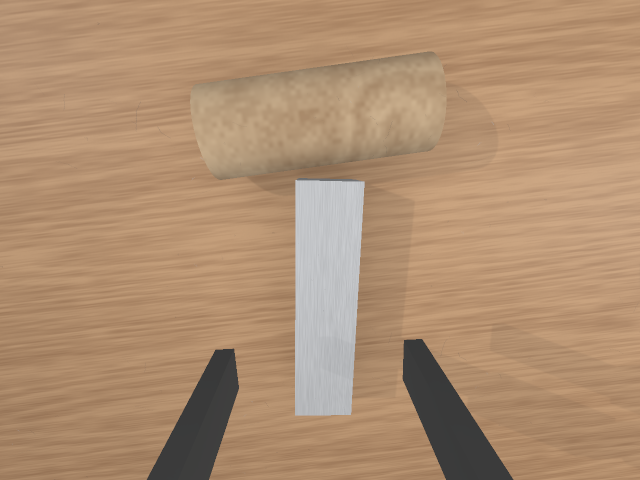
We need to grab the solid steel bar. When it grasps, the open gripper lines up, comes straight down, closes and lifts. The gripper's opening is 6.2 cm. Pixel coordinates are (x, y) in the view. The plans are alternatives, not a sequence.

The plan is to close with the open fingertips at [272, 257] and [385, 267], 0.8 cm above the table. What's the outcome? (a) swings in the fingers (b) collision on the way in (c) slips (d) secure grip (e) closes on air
d

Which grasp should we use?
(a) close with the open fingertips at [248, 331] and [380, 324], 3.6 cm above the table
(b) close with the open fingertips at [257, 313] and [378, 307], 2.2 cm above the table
(b)

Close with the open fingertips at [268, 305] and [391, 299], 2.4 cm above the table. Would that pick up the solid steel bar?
Yes.

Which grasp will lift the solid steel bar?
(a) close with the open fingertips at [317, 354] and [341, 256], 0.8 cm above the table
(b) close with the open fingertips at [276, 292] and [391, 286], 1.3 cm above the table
(b)

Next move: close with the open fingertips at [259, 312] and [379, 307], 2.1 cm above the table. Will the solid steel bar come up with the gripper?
Yes

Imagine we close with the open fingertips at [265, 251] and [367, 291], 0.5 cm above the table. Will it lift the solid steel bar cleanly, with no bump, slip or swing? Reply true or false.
false

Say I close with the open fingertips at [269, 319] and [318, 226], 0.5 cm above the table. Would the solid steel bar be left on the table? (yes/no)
yes

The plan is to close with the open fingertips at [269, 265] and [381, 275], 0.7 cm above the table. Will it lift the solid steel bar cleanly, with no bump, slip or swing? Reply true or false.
true
